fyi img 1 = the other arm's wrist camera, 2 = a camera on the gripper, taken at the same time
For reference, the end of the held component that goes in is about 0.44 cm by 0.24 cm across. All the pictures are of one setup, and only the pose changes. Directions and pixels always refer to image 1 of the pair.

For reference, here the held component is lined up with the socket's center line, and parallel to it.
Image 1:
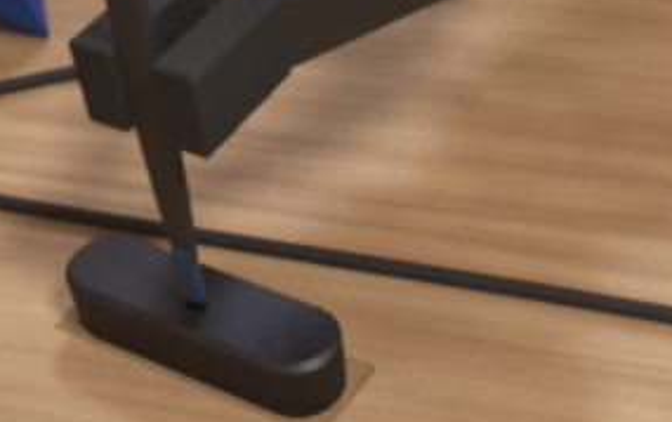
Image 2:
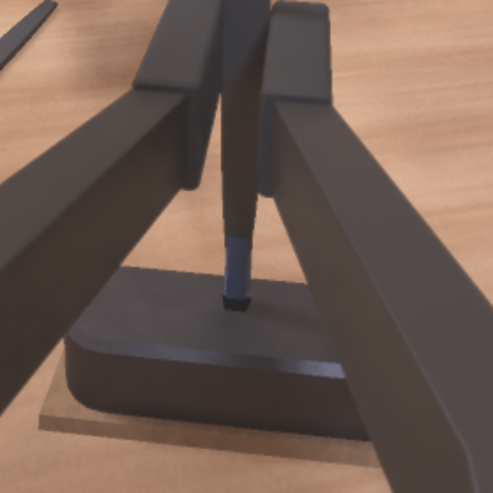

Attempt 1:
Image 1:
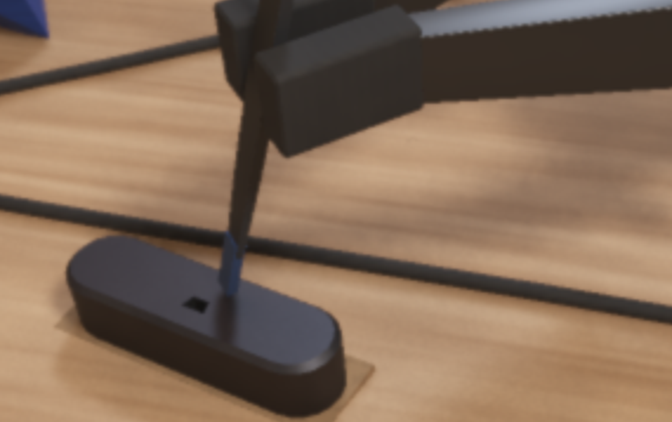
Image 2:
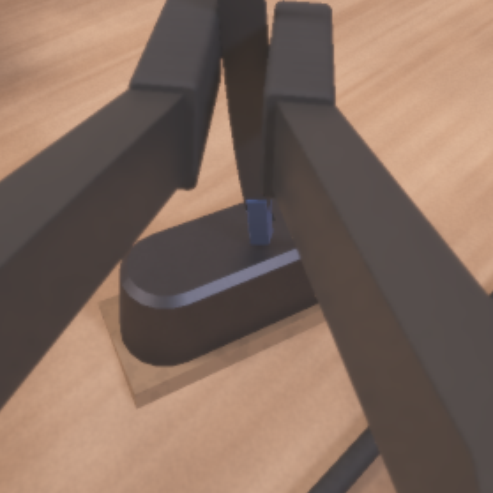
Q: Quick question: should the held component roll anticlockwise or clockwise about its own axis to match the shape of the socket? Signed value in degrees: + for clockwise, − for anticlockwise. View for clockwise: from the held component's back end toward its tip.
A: -33

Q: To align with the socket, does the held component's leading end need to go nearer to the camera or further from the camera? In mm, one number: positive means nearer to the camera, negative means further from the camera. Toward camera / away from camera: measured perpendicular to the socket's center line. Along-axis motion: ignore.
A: 1
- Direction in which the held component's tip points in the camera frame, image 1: [-0.18, 0.67, 0.72]

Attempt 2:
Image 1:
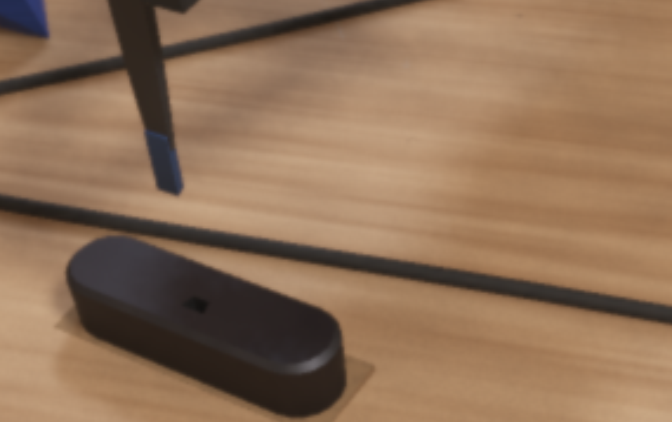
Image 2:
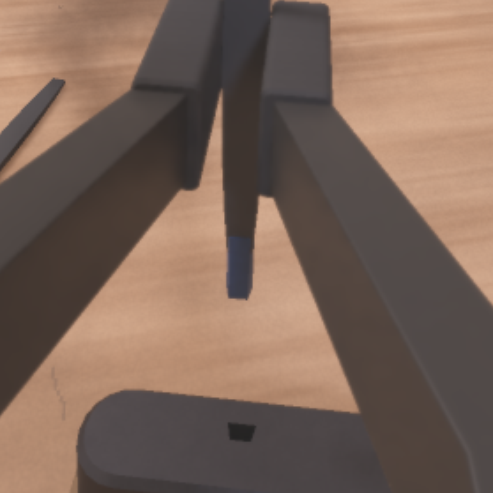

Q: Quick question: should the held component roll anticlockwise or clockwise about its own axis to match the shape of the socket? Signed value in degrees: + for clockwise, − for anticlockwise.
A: 0

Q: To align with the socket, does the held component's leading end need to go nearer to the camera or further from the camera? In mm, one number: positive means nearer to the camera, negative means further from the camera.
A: -2

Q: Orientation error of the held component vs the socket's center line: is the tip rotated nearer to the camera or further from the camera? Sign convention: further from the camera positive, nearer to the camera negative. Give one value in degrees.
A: 0
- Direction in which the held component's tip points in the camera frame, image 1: [0.08, 0.64, 0.76]

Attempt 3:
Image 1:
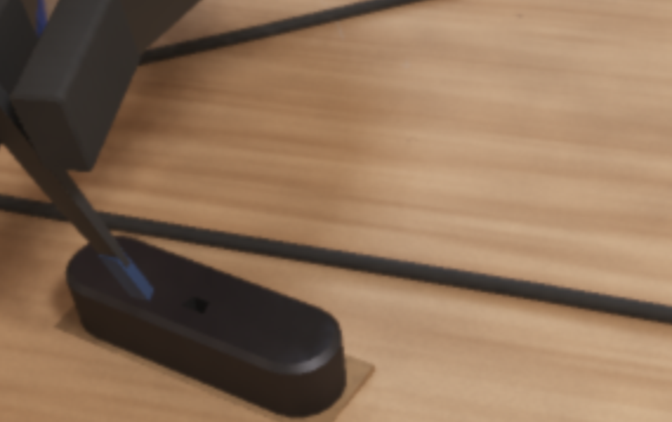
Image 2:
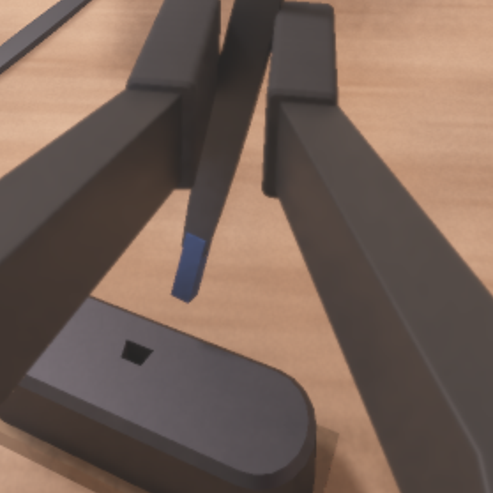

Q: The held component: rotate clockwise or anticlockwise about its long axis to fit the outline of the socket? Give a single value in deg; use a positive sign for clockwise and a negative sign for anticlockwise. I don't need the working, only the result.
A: 1

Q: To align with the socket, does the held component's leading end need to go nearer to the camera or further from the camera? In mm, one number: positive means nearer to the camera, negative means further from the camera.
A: -1

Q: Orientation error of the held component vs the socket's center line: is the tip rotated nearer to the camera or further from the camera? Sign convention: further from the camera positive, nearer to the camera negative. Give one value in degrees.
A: 3
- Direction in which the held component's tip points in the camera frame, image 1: [0.35, 0.51, 0.78]
